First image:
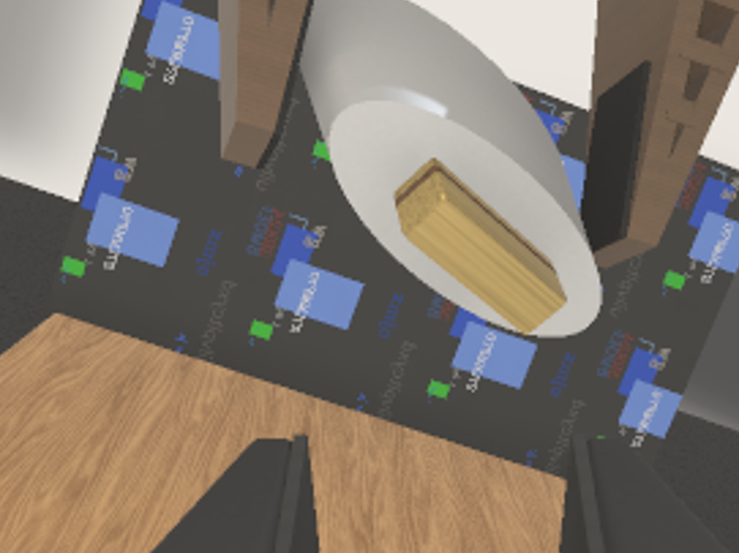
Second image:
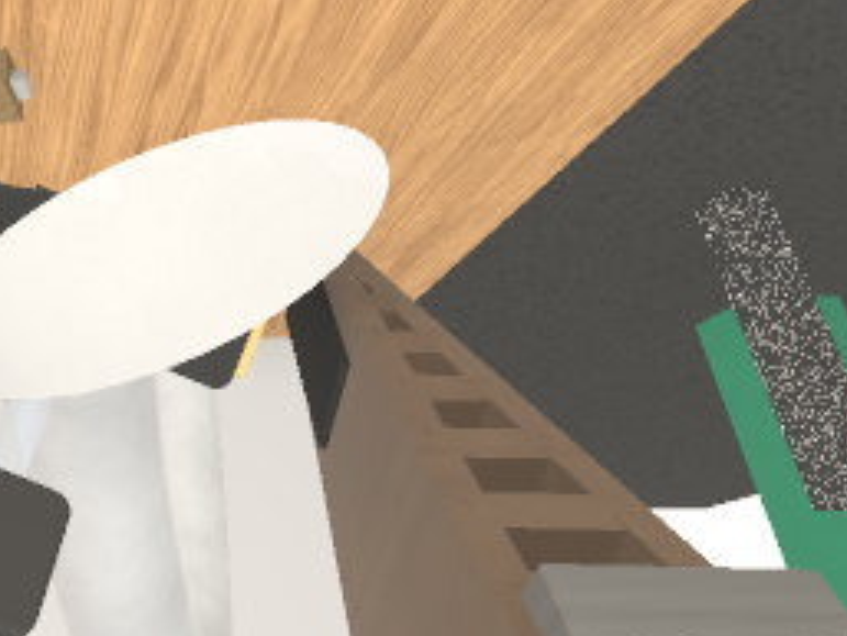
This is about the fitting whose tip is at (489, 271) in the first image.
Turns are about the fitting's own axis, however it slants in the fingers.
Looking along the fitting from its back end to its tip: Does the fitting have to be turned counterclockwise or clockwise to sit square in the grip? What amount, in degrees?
Clockwise, 26°
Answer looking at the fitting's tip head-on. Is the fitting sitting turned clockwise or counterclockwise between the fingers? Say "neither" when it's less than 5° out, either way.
Clockwise
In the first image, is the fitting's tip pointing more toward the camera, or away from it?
Toward
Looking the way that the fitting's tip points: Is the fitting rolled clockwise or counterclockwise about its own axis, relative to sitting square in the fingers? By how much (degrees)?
Counterclockwise, 26°
